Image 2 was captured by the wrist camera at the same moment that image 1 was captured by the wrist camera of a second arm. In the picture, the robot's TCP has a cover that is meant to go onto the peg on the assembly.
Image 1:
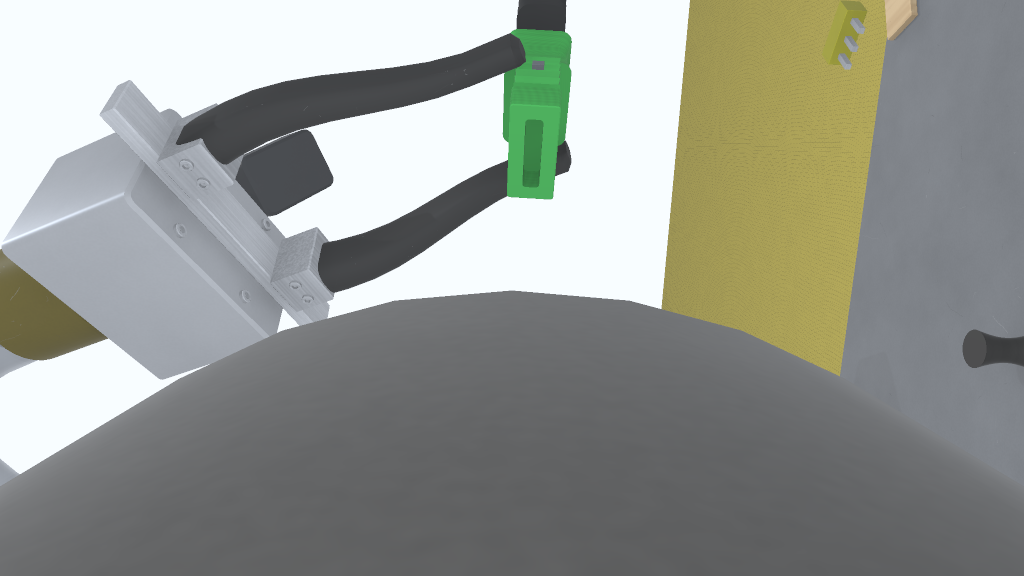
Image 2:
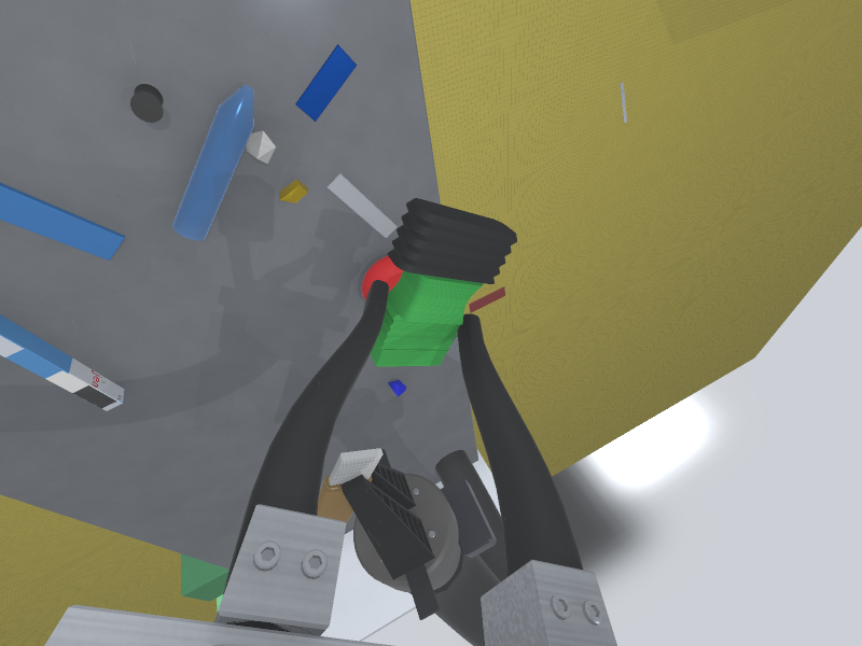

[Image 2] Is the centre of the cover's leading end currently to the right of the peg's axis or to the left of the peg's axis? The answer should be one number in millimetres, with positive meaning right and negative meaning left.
-4.3
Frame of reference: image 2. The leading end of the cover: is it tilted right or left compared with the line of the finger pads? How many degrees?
Right, 1°
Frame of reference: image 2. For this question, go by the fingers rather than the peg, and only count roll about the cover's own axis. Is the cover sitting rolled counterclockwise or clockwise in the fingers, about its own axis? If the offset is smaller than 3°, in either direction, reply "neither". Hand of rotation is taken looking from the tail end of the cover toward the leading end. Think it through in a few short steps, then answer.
Across its leading end, its midline runs from (370, 355) to (434, 355)
Square in the fingers, that would run from (368, 345) to (437, 365)
So it's rolled about 25° counterclockwise
Answer: Counterclockwise
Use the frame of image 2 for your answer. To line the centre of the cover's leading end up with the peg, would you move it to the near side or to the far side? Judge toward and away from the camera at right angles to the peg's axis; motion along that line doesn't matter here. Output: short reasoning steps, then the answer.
Image 2: leading end at (403, 355), peg at (362, 454)
Image 1: leading end at (532, 154), peg at (511, 327)
Let g be the gap along the axis, d the offset away from image 2's camera, and s the offset to the right in image 2
s ≈ -4.3 mm
In image 2 it looks 45.2 mm out along the axis: 0.61 g + 0.79 d + 0.01 s = 45.2
In image 1 it looks 6.1 mm across the axis (right is positive): 0.77 d - 0.63 s = 6.1
Solving: g = 68.5 mm, d = 4.4 mm
Answer: Near side
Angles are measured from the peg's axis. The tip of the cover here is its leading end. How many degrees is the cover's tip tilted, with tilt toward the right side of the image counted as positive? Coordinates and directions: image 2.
2°
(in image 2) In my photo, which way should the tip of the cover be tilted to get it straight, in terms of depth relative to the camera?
Away from the camera
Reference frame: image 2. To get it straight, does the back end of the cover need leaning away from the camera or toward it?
Toward the camera
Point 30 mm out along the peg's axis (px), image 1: (511, 240)
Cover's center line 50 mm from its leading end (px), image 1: (538, 67)
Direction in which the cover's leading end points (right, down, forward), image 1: [-0.06, 0.72, -0.69]
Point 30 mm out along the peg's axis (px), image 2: (380, 419)
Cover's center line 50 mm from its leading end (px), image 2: (448, 260)
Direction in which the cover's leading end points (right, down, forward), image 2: [-0.38, 0.79, 0.48]
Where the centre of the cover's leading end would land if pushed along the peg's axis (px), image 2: (358, 444)
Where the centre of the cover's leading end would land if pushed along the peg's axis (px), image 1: (538, 329)
